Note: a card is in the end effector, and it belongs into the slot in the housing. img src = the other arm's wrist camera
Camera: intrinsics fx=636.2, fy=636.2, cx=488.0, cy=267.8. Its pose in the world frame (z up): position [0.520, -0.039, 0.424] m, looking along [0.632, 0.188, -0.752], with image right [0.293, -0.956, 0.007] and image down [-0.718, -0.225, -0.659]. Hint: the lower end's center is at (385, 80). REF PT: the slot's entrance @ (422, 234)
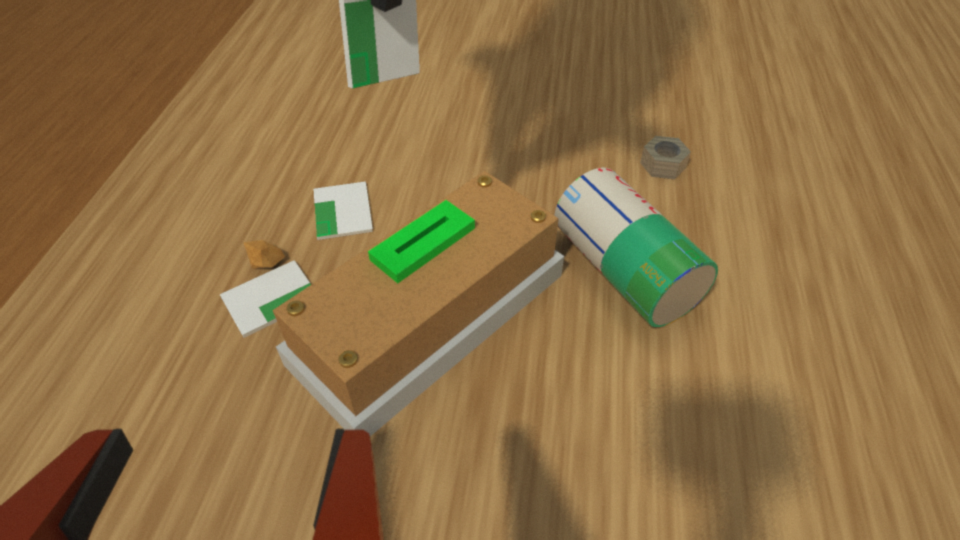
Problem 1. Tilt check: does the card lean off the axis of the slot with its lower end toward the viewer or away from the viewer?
Toward

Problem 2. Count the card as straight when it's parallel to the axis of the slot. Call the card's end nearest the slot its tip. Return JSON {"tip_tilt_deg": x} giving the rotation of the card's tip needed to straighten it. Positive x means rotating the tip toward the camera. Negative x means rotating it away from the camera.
{"tip_tilt_deg": -18}

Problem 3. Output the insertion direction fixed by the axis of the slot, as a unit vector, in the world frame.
[0.00, 0.00, -1.00]

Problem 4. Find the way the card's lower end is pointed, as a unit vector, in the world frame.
[-0.29, -0.09, -0.95]

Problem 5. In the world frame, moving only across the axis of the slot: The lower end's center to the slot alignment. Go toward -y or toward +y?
-y

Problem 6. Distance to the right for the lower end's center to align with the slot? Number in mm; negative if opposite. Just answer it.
6.1

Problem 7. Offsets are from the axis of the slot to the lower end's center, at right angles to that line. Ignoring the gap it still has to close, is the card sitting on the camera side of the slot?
No

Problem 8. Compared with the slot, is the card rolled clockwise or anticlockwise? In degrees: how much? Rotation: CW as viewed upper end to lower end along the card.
0°

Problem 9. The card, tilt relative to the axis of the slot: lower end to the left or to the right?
Left

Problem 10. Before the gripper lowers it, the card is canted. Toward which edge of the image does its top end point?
Right
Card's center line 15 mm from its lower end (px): (381, 25)
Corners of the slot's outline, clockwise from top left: (393, 250), (445, 215), (449, 218), (398, 254)
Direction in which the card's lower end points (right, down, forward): [-0.01, 0.86, 0.51]
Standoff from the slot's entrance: 60.3 mm
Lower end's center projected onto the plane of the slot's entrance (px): (404, 228)
